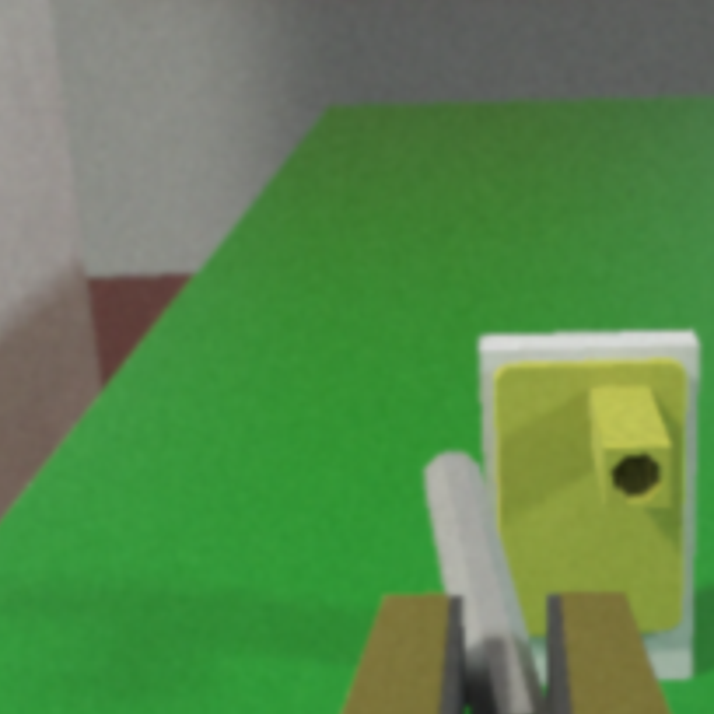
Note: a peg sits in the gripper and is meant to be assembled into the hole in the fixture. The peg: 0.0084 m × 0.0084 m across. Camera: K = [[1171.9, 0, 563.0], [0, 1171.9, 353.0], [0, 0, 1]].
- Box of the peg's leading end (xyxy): [425, 453, 478, 501]
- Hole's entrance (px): (637, 478)
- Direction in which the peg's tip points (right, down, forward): [-0.19, -0.34, 0.92]
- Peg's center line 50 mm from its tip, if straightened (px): (435, 643)
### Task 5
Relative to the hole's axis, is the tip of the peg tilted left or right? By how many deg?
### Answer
Left, 8 degrees
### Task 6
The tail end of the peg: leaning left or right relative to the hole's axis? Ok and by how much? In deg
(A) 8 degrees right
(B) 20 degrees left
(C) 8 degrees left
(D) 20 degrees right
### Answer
A
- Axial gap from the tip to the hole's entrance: 9.9 mm
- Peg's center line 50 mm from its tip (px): (495, 660)
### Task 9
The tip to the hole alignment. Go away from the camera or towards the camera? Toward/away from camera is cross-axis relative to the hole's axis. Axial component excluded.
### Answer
Away
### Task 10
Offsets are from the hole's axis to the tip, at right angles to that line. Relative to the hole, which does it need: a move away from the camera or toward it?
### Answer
away
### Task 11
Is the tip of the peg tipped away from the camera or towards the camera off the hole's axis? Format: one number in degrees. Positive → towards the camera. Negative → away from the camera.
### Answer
+4
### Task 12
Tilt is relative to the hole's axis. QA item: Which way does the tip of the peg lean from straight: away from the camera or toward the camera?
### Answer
The tip leans 4° toward the camera.
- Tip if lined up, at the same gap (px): (643, 502)
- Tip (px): (452, 477)
